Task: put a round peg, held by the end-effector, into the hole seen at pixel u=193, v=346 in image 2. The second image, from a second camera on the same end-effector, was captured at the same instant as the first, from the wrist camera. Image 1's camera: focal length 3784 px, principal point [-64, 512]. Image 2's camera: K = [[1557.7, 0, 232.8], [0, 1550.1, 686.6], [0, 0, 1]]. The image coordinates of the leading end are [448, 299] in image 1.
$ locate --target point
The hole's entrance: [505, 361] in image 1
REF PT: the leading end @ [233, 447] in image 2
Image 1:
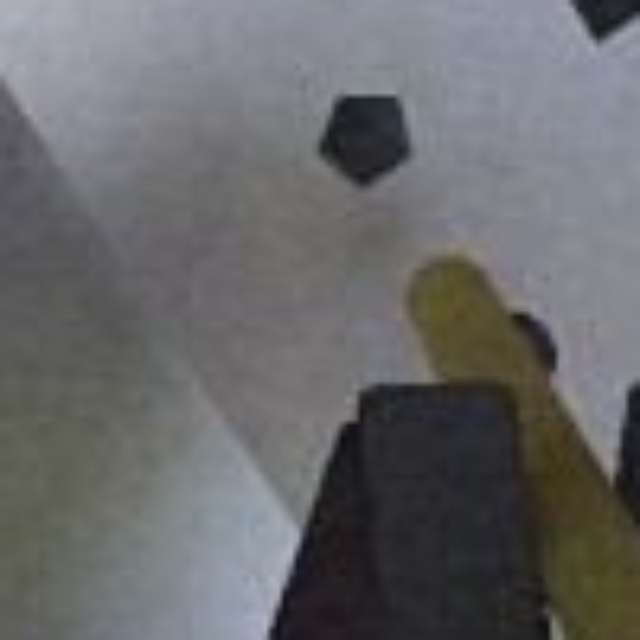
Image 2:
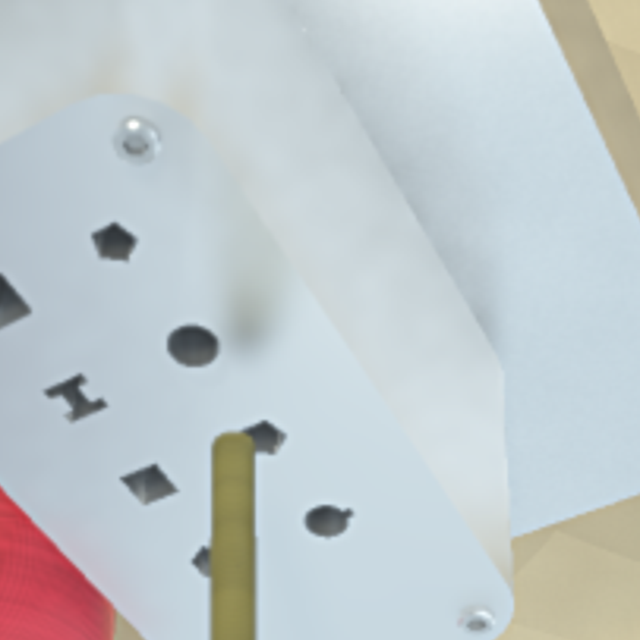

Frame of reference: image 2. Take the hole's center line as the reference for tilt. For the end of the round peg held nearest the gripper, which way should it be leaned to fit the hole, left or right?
left
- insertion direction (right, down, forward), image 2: [0.08, -0.77, 0.63]
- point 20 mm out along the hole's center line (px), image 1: [596, 460]
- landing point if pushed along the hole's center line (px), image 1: [414, 262]
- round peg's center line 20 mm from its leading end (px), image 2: [233, 594]
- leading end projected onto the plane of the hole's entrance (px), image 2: [239, 390]
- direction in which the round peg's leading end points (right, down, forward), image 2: [0.00, -0.77, 0.64]
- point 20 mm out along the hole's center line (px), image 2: [173, 483]
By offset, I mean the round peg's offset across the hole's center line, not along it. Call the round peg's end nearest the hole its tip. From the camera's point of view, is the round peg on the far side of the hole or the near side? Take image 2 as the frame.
The far side
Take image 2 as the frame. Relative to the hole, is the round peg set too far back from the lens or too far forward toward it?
Too far back from the lens, 4.8 mm.
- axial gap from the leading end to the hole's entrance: 8.7 mm
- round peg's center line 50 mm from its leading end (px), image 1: [616, 608]
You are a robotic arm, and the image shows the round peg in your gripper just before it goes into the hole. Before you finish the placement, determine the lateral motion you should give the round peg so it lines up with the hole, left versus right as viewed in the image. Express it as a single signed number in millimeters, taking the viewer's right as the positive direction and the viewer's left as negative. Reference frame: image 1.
+4.9 mm
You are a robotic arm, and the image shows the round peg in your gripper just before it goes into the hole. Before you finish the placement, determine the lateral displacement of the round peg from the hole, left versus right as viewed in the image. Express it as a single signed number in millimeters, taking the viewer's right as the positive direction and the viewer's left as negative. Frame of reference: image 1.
-4.9 mm
